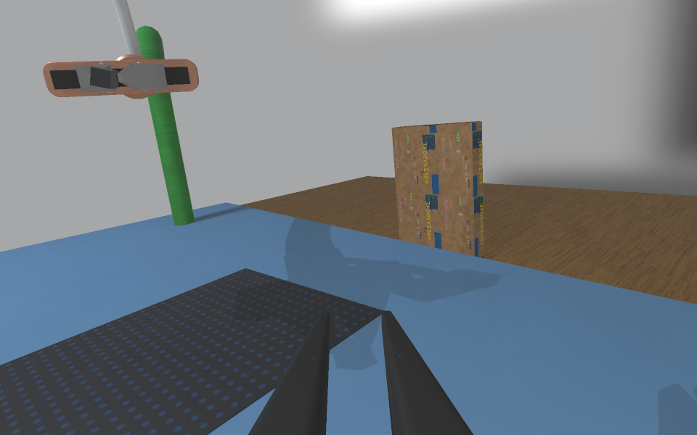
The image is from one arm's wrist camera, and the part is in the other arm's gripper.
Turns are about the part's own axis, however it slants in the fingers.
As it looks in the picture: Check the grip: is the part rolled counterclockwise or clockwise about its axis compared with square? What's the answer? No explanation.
Clockwise
